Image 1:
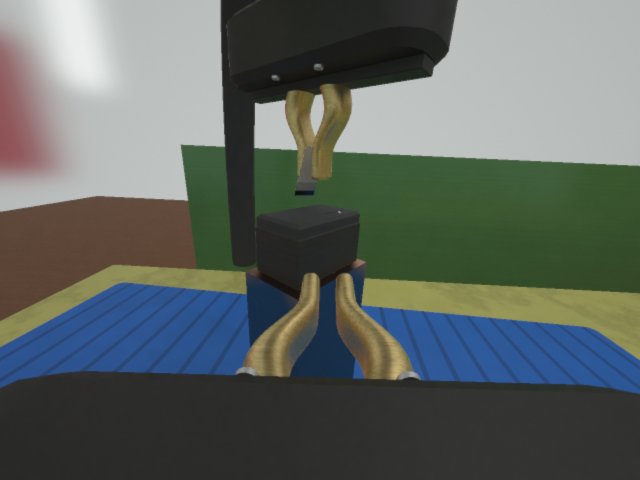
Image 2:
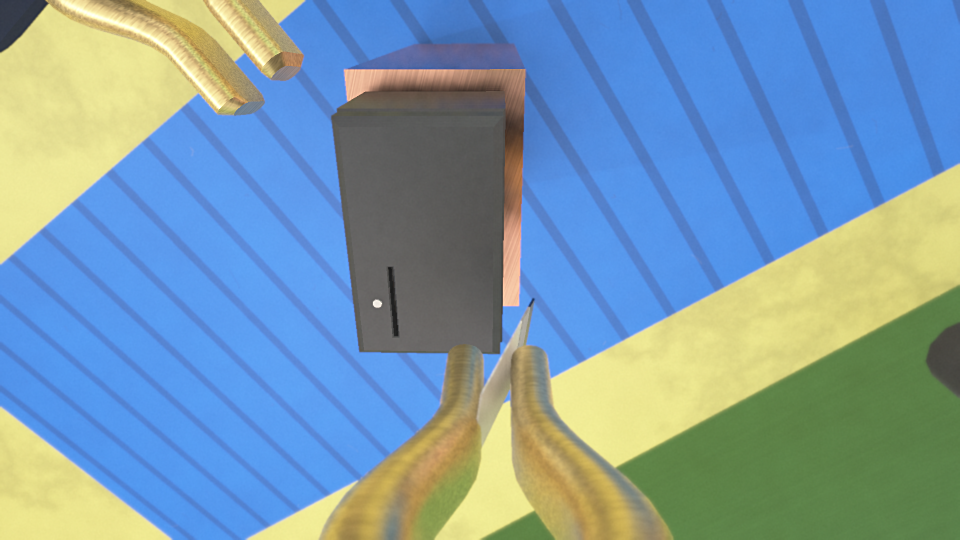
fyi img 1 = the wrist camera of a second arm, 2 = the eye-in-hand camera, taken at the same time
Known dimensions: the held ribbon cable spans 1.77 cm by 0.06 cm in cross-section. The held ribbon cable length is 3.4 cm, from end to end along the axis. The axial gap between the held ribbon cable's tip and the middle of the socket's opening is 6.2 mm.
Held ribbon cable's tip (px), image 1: [304, 195]
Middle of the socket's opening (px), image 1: [334, 211]
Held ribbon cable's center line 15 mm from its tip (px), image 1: [309, 175]
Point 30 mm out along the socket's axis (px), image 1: [337, 162]
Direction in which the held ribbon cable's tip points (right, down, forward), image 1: [-0.28, 0.83, 0.48]
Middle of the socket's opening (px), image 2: [393, 303]
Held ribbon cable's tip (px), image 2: [527, 332]
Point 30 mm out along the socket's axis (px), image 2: [363, 382]
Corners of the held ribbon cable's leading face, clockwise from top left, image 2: [532, 298], [534, 299], [522, 363], [520, 362]
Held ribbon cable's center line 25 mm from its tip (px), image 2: [492, 401]
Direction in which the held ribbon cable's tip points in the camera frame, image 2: [0.33, -0.41, 0.85]
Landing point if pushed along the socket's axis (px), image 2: [526, 318]
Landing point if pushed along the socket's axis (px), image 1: [303, 203]
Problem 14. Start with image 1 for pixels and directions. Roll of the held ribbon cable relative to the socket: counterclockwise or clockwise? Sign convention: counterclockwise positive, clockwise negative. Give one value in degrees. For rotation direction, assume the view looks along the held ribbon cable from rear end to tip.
-7
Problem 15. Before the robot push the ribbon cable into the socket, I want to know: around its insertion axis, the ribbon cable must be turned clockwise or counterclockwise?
Counterclockwise
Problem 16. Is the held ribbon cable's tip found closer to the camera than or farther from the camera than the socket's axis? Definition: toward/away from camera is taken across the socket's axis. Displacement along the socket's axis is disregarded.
Farther
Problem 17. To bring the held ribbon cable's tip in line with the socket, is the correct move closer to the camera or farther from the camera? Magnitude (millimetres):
Closer, 23 mm
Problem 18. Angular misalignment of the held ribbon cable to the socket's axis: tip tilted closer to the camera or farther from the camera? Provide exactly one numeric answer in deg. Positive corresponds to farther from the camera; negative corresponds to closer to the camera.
11
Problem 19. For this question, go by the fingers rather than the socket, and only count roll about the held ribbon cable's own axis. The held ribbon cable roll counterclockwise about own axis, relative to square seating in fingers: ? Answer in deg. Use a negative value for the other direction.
-7
